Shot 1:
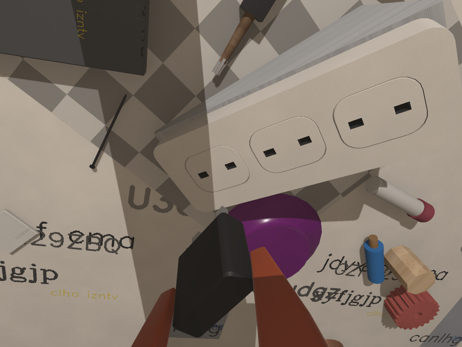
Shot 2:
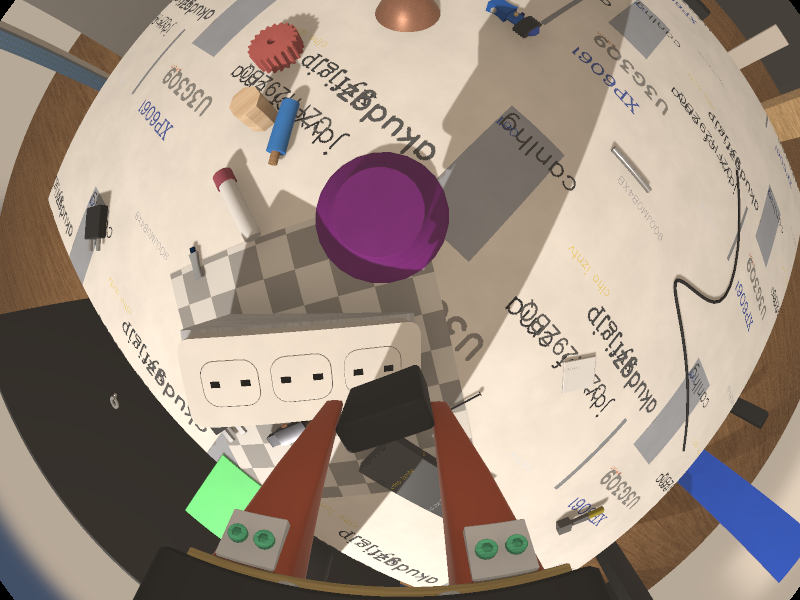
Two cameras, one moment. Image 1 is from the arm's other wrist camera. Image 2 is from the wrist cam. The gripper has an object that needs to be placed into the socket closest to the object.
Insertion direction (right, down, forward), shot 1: [0.21, -0.61, 0.76]
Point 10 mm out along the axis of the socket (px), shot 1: x=212, y=180
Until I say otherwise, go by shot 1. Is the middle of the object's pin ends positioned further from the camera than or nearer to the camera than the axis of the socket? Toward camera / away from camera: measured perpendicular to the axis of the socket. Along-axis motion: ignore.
Further
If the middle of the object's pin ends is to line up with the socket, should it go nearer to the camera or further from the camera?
Nearer
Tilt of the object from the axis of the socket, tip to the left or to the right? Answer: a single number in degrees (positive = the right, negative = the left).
-13
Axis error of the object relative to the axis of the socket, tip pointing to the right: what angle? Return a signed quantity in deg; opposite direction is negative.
-13
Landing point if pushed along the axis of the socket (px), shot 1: x=224, y=180
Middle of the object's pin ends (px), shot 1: x=209, y=223
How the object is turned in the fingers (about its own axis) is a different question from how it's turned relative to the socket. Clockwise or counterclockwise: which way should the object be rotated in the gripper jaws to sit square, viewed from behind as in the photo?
Clockwise
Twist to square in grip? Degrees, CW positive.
+22°
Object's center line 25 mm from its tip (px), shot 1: x=210, y=254
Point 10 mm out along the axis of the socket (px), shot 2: x=377, y=375
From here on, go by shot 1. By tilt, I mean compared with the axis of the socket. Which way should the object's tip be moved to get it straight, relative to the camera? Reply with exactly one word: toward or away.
toward
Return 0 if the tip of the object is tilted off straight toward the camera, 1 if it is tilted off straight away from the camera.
1
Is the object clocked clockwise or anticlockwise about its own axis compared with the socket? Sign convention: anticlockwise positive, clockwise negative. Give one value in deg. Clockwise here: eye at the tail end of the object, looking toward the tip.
21
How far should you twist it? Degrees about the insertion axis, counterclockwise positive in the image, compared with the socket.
-21
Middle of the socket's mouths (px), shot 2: x=373, y=370
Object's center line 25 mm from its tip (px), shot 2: x=387, y=396
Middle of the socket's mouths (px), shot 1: x=216, y=170
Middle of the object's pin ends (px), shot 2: x=389, y=377
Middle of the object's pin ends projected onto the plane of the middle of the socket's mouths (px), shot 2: x=371, y=358
